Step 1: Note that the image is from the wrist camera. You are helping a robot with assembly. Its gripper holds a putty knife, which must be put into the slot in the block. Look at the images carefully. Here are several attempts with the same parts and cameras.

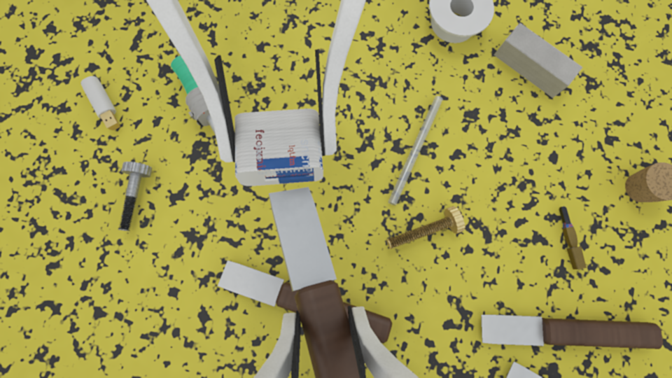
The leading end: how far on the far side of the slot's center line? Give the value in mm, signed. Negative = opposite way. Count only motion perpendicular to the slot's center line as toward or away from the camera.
3

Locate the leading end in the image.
(288, 190)

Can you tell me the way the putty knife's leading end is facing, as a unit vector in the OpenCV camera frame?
[-0.28, -0.91, 0.29]

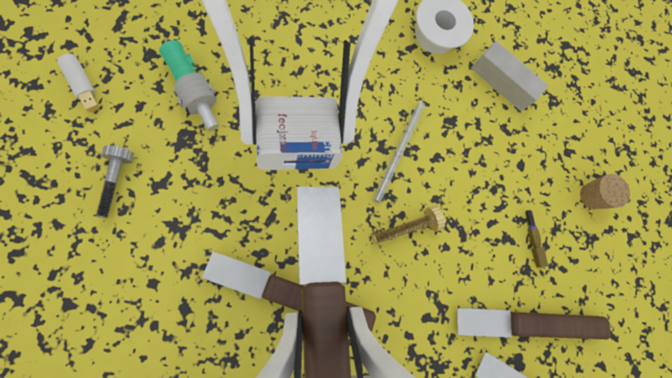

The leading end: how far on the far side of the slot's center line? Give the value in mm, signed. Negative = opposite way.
3

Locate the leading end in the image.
(317, 187)

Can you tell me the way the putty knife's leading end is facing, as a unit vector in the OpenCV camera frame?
[-0.06, -0.94, 0.35]

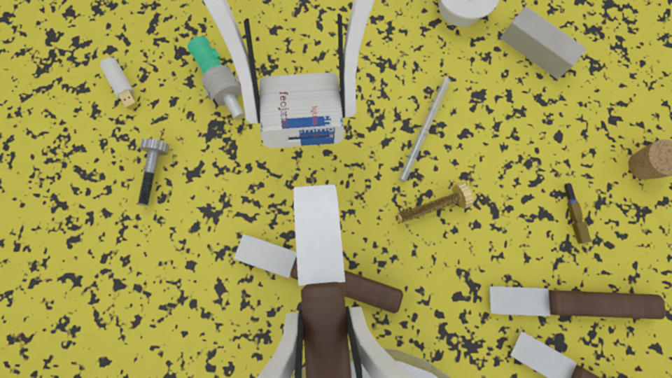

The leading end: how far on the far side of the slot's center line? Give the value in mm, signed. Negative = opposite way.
0

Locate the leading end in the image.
(314, 186)

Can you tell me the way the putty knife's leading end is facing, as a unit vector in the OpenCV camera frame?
[-0.09, -0.95, 0.31]

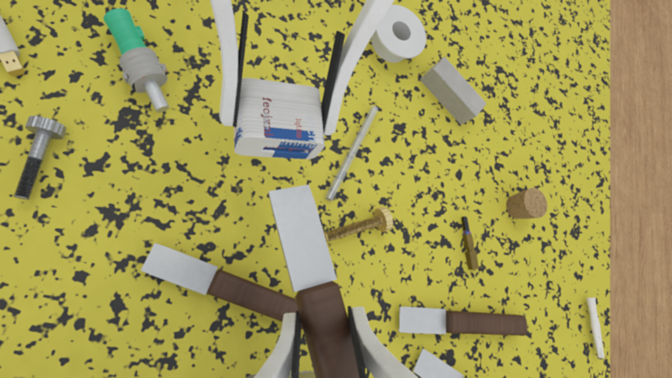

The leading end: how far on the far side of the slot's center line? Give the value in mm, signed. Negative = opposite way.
3

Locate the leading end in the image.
(288, 188)

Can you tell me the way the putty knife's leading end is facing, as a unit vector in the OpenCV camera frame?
[-0.28, -0.94, 0.21]

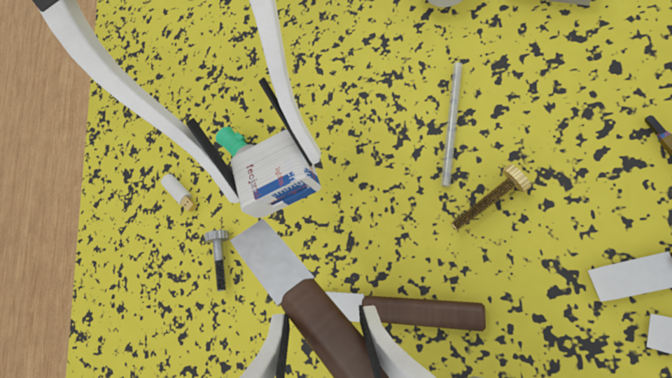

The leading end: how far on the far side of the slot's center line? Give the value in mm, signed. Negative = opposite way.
12

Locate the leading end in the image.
(246, 229)

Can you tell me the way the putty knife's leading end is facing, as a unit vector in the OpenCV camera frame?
[-0.61, -0.56, 0.56]

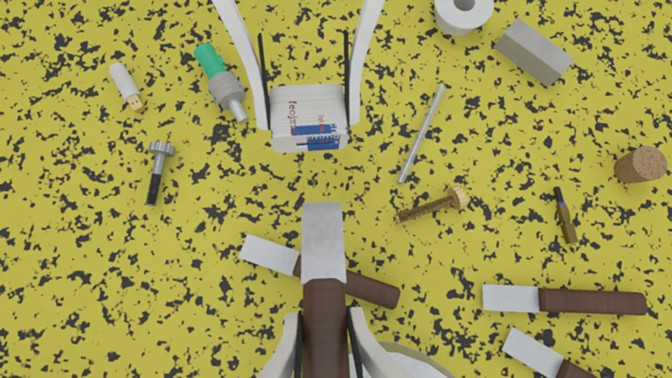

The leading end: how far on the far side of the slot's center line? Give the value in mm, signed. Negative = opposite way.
6

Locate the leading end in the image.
(321, 202)

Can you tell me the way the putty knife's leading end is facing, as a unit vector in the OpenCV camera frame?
[-0.04, -0.79, 0.62]

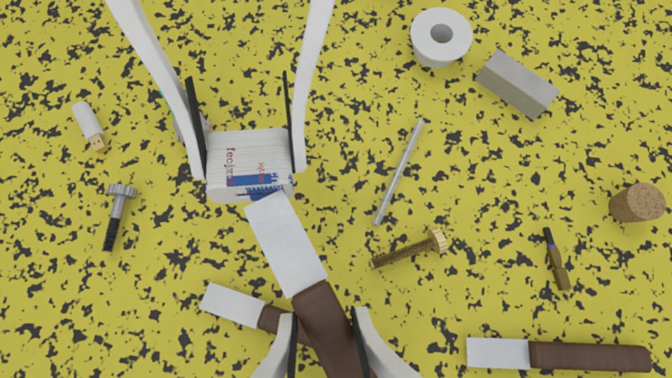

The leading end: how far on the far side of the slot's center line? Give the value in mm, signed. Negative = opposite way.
-5

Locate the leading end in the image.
(262, 198)

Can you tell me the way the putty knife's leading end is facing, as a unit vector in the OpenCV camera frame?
[-0.47, -0.85, 0.22]

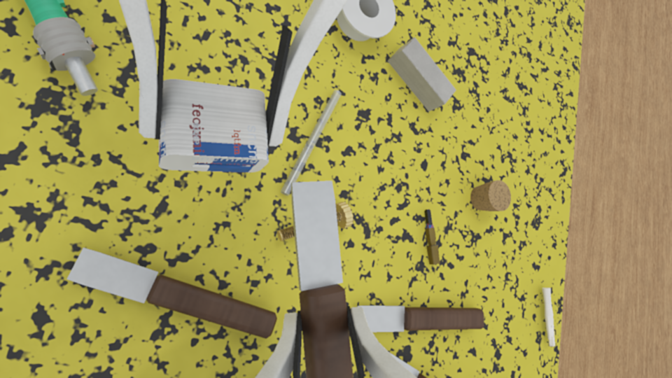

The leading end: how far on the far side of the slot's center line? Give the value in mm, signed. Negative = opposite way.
11

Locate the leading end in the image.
(312, 181)

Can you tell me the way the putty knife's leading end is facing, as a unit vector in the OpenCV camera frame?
[-0.09, -0.99, 0.06]
